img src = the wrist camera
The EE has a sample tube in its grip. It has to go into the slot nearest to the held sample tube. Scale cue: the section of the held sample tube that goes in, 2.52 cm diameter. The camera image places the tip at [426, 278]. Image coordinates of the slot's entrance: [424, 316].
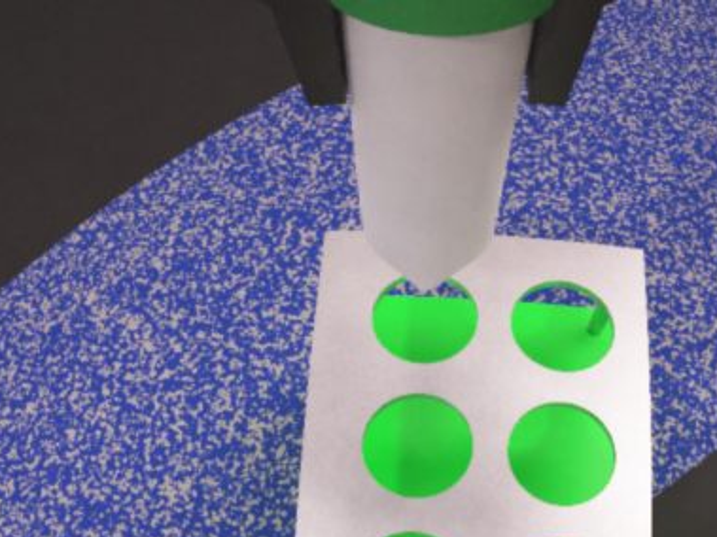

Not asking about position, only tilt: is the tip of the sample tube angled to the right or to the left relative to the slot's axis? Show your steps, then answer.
Tip at [426, 278]
50 mm back along its center line: [432, 128]
If it were straight, that would be at [422, 130]
The difference has a component of 10.5 px to the right
At about 6.34 px/mm, that's 10.5 / 6.34 = 1.7 mm
Its tail end leans asin(1.7 / 50) = 2° that way, so its tip points to the left
=> left
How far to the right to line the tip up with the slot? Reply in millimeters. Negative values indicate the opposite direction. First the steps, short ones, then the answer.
Tip at [426, 278], slot at [424, 316]
Gap along the axis ≈ 27.5 mm
Pushed straight in, it lands at [427, 332]
Its miss has a component of 2.3 px to the right
Scale that way ≈ 4.01 px/mm
Offset = 2.3 / 4.01 = 0.6 mm
=> -0.6
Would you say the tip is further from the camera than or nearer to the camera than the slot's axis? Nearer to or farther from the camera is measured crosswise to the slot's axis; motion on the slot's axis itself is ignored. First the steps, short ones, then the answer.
Tip at [426, 278], slot at [424, 316]
Gap along the axis ≈ 27.5 mm
Pushed straight in, it lands at [427, 332]
Its miss has a component of 15.5 px nearer to the camera
Scale that way ≈ 3.45 px/mm
Offset = 15.5 / 3.45 = 4.5 mm
=> nearer
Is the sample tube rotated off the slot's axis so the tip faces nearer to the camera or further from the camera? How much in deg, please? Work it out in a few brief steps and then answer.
If it were straight, the sample tube would be seen about 30° from end-on
It's seen about 31° from end-on
Its tail end leans 31 - 30 = 1° further from the camera, so its tip points nearer to the camera
=> nearer, 1 degree
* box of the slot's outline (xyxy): [371, 272, 478, 363]
